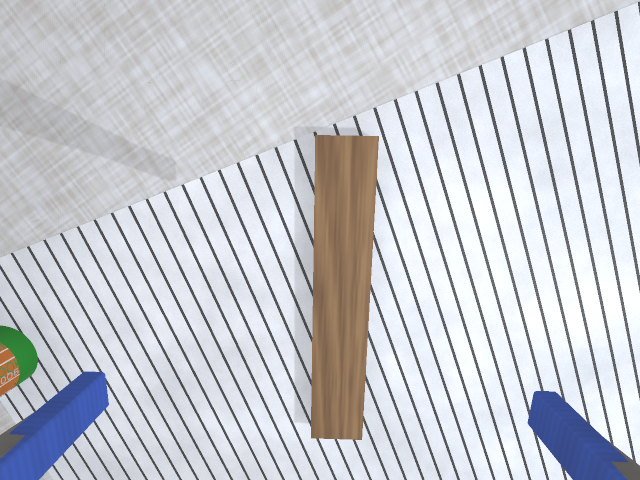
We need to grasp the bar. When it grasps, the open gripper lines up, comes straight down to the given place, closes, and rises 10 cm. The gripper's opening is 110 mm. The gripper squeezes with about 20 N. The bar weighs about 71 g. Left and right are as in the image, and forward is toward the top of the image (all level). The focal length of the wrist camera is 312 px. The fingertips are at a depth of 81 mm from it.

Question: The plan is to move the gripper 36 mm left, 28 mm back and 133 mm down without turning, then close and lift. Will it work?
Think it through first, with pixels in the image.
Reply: Open fingertips: (193, 294) and (350, 301)
Their height above the table: 8 mm
Way in: a finger hits the bar at (358, 311).
Answer: No

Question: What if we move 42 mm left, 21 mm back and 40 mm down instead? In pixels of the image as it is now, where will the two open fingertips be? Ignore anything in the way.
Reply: (78, 365) and (351, 377)
